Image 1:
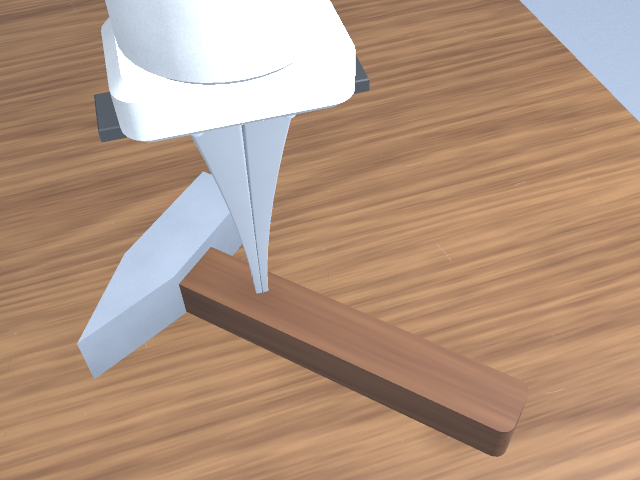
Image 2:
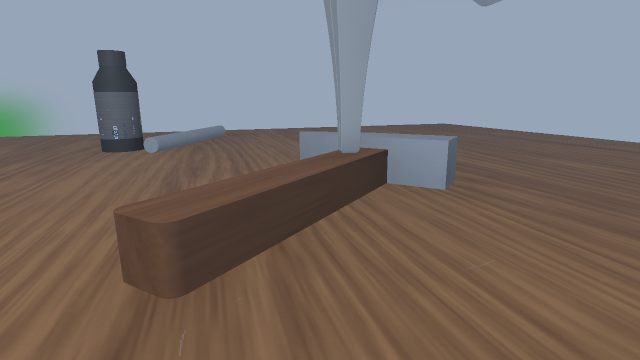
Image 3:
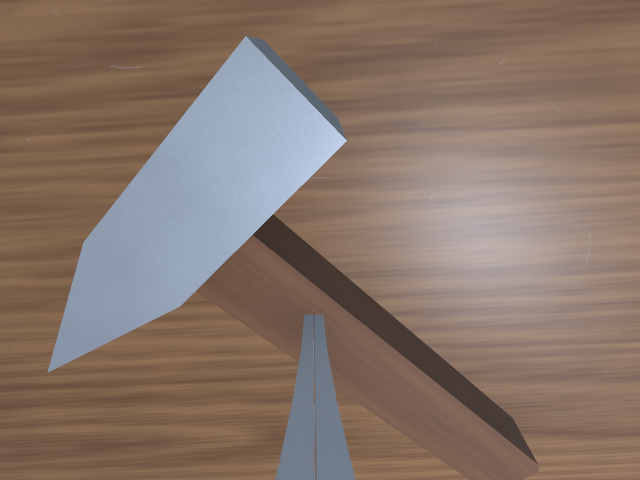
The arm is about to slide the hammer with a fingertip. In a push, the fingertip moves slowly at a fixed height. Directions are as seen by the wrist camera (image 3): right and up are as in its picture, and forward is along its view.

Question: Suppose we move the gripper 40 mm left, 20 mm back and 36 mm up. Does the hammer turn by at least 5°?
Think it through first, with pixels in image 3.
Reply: The push goes from (313, 325) to (172, 214).
In image 3, it goes mostly left.
The center of mass is at (214, 226). Projected to the push's height, it's at (206, 241).
The push's line passes through the center of mass.
Pushing left, through the center of mass, slides it with almost no turn.
Answer: No.

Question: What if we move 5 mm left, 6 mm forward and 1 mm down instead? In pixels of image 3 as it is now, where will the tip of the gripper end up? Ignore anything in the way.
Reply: (299, 324)

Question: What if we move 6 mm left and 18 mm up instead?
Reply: (296, 272)
